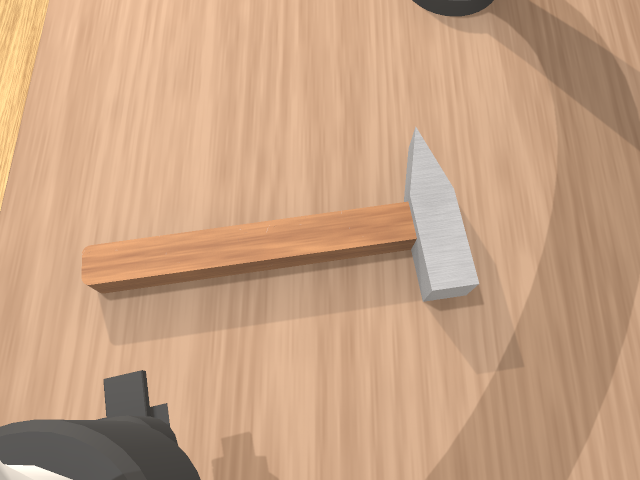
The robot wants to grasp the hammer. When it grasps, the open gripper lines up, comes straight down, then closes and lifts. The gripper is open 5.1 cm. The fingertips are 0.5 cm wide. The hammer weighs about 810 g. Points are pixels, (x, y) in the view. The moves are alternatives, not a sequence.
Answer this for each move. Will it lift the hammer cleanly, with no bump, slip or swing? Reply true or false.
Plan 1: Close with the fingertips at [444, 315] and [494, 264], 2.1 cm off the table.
false
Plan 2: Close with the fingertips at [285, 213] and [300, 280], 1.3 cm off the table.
false
